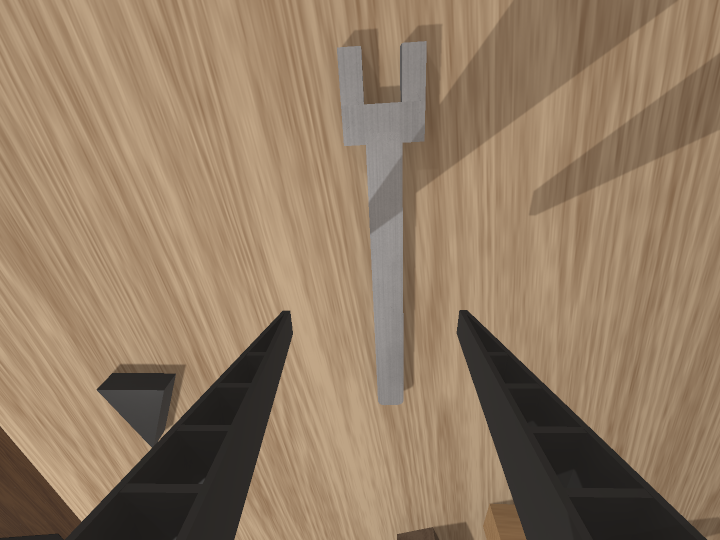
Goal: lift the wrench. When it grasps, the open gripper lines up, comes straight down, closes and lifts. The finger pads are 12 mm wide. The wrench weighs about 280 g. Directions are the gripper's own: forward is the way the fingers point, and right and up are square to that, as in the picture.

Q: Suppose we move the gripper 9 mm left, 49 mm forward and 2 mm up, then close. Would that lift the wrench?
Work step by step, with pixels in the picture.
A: Open fingertips: (293, 268) and (420, 267)
Their height above the table: 5 mm
Way in: clear.
The fingers overlap it by 5 mm from their tips.
Width at the pads: 17 mm
Once gripped, the pads press on it head-on.
Weight: about 280 g
Center of mass: (386, 246), 12 mm horizontally from the middle of where it's gripped
The pads can hold that.
Answer: Yes

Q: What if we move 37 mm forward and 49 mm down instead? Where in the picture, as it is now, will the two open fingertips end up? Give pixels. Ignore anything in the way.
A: (313, 357) and (433, 357)

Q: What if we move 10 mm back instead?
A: (286, 335) and (463, 335)

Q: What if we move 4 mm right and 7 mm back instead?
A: (297, 332) and (471, 331)

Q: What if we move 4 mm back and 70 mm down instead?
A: (304, 446) and (445, 447)

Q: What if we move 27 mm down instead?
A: (297, 372) and (451, 372)

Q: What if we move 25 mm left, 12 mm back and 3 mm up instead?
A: (221, 333) and (400, 333)

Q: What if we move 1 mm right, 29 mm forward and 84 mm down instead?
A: (317, 412) and (433, 413)

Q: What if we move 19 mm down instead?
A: (296, 358) and (453, 358)
